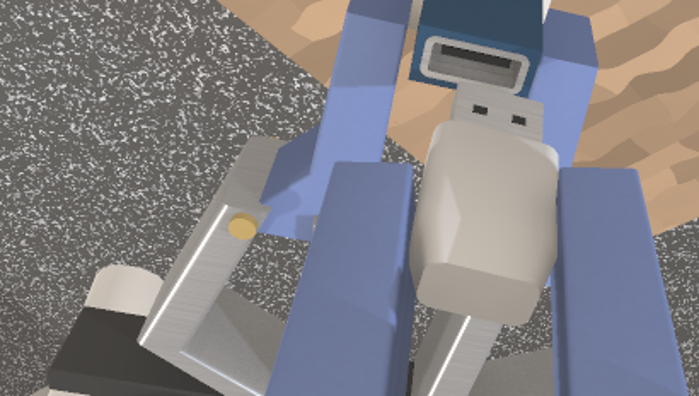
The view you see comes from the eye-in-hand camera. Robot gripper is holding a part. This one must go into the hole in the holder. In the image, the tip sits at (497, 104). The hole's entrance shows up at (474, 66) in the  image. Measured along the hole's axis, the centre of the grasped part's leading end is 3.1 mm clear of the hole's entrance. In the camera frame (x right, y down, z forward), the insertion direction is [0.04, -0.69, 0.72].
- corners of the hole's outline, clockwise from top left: (433, 41), (522, 61), (513, 89), (427, 70)
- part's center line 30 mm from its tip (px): (481, 257)
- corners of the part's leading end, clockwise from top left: (459, 79), (544, 102), (534, 127), (451, 106)
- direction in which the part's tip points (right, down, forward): [0.07, -0.65, 0.76]
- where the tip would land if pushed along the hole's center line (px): (498, 90)
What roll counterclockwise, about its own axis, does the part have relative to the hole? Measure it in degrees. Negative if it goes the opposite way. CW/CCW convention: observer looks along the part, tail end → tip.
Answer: -2
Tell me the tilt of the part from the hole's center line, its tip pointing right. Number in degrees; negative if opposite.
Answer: 2
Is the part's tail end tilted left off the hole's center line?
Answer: yes
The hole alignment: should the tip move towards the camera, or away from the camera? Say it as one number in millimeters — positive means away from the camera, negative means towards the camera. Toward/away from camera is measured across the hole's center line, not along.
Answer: -3.8
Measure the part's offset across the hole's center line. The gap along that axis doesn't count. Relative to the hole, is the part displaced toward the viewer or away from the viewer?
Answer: Away from the viewer
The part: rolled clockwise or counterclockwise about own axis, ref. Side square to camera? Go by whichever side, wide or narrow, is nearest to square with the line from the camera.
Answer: clockwise
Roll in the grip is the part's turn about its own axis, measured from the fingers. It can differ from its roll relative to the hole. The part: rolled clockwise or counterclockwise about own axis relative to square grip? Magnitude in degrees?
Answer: clockwise, 14°
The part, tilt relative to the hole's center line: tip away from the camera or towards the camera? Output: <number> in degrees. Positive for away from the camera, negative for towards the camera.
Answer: 3
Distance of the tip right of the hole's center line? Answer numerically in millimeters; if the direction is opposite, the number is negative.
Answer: 3.5
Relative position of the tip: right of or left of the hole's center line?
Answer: right
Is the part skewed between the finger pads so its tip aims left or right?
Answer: right
